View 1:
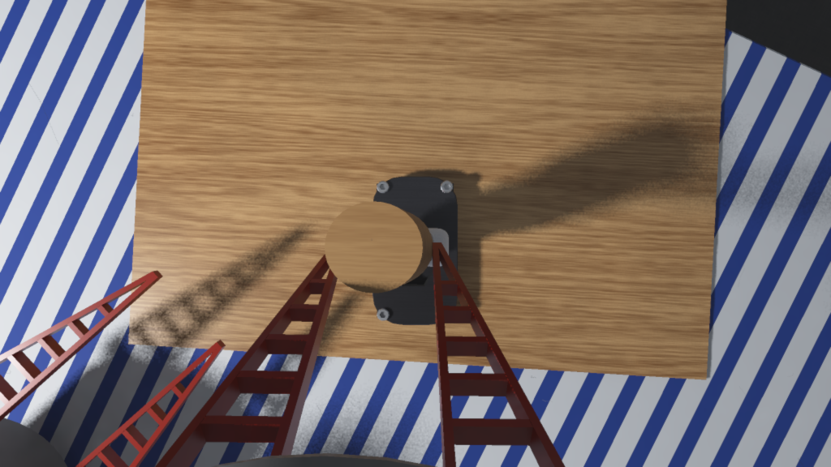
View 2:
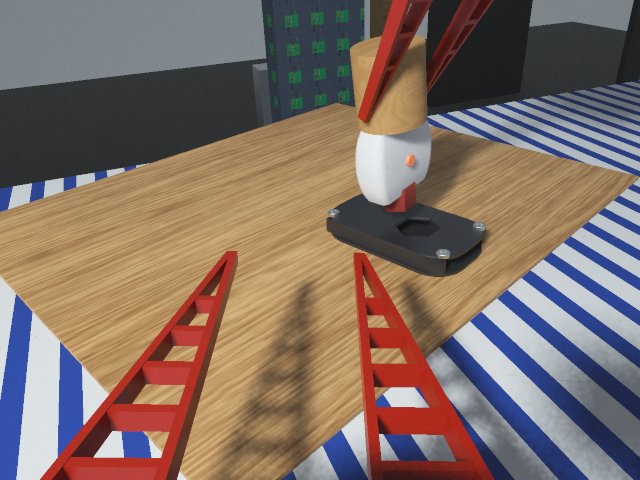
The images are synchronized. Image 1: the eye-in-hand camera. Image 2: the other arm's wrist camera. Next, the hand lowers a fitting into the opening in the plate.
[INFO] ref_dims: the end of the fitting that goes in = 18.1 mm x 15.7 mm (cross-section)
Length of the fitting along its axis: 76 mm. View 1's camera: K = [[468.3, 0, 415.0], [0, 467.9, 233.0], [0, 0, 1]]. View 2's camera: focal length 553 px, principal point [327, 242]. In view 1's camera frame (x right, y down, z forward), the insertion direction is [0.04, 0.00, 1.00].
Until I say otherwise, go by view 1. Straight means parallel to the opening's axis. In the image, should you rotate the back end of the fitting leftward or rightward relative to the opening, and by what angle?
Rightward, 6.2°

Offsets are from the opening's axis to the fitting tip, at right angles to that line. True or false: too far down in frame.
False

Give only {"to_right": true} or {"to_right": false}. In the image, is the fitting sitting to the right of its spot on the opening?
{"to_right": false}

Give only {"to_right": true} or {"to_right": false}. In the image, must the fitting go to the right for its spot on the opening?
{"to_right": true}

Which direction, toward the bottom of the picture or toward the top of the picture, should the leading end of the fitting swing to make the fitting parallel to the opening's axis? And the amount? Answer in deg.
up, 1.5 degrees

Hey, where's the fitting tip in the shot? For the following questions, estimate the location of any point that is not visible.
[409, 246]

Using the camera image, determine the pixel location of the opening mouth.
[413, 266]

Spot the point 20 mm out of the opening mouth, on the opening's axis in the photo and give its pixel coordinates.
[412, 270]

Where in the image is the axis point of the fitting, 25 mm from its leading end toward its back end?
[400, 246]

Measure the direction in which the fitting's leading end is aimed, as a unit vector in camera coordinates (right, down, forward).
[0.14, 0.03, 0.99]

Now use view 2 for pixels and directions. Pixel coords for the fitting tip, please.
[397, 203]

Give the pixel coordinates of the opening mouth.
[417, 226]

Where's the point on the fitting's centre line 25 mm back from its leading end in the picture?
[394, 157]

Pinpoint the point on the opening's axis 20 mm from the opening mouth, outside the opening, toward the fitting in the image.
[419, 189]

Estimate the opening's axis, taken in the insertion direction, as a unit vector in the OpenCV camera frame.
[0.04, 0.87, 0.50]

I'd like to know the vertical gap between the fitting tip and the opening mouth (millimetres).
9.8 mm

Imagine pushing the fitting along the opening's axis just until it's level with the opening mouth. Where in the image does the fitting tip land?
[397, 221]

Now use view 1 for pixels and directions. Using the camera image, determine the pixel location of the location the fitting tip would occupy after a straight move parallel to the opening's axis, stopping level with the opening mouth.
[410, 246]
